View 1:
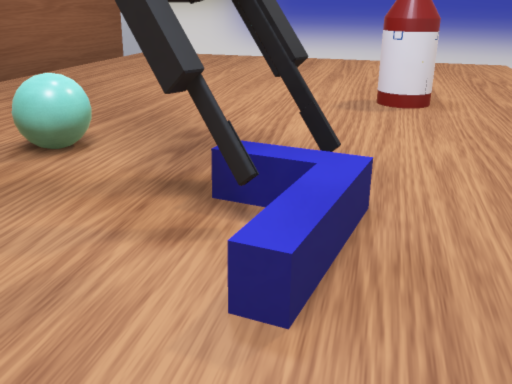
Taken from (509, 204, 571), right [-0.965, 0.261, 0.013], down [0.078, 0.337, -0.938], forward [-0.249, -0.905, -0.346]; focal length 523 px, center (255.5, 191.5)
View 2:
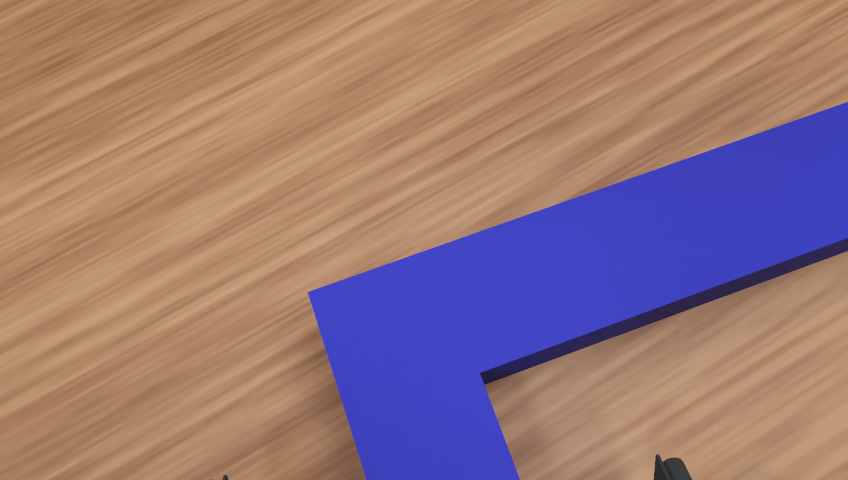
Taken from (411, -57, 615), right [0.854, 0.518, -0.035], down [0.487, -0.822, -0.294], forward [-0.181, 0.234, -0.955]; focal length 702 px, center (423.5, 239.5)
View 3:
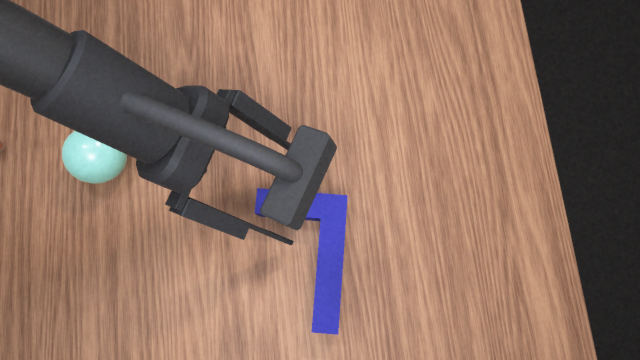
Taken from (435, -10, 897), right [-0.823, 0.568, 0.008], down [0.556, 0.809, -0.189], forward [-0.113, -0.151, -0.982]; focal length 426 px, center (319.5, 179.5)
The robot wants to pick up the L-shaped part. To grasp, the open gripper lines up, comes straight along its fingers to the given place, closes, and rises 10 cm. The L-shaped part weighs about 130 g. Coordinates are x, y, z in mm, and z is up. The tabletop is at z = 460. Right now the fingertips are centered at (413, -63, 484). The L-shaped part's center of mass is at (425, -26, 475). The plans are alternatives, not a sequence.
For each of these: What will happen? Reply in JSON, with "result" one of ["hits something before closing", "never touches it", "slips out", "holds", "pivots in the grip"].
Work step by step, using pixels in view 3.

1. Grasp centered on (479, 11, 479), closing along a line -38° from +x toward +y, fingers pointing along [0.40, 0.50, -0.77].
Open fingertips: (251, 305) and (330, 311)
Their height above the table: 19 mm
Way in: a finger hits the L-shaped part at (332, 292).
Answer: {"result": "hits something before closing"}

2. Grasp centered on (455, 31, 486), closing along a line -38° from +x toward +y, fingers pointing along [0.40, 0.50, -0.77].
Open fingertips: (283, 309) and (363, 314)
Their height above the table: 26 mm
Way in: clear.
The fingers overlap it by 11 mm from their tips.
Width at the pads: 24 mm
Once gripped, the pads press on it head-on.
Weight: about 130 g
Center of mass: (316, 242)
The pads can hold that.
Answer: {"result": "holds"}

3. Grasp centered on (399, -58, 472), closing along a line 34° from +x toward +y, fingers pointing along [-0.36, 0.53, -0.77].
Open fingertips: (305, 236) and (332, 168)
Their height above the table: 12 mm
Way in: clear.
The fingers overlap it by 29 mm from their tips.
Width at the pads: 30 mm
Once gripped, the pads press on it head-on.
Weight: about 130 g
Center of mass: (316, 242)
The pads can hold that.
Answer: {"result": "holds"}

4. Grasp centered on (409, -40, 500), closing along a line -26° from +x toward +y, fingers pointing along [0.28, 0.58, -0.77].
Open fingertips: (281, 225) and (360, 213)
Their height above the table: 40 mm
Way in: clear.
Between the pads: nothing. They close 7 mm short of it.
Answer: {"result": "never touches it"}

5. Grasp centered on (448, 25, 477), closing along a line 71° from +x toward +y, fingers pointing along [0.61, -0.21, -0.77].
Open fingertips: (315, 263) and (336, 340)
Their height above the table: 17 mm
Way in: a finger hits the L-shaped part at (335, 257).
Answer: {"result": "hits something before closing"}
